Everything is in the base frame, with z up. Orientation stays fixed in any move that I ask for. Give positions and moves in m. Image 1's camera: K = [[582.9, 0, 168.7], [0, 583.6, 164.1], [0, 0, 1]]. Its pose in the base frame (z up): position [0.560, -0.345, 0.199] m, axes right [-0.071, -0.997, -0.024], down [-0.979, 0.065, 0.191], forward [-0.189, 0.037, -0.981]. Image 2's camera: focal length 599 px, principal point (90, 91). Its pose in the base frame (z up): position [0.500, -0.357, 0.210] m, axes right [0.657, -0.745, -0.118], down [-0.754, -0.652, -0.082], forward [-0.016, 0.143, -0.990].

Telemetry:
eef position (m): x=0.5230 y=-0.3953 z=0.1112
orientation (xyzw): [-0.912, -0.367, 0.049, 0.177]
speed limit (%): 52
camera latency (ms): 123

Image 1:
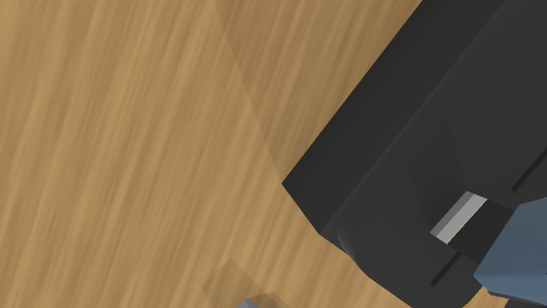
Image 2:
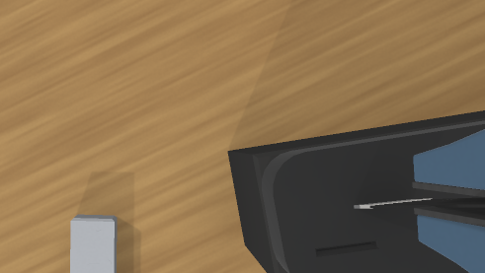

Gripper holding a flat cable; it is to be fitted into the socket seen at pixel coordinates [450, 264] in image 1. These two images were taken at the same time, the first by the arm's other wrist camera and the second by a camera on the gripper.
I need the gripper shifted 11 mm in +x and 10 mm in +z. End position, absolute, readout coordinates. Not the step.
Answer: x=0.5340 y=-0.3953 z=0.1212

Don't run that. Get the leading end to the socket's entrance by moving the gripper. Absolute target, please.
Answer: x=0.5109 y=-0.3961 z=0.1107
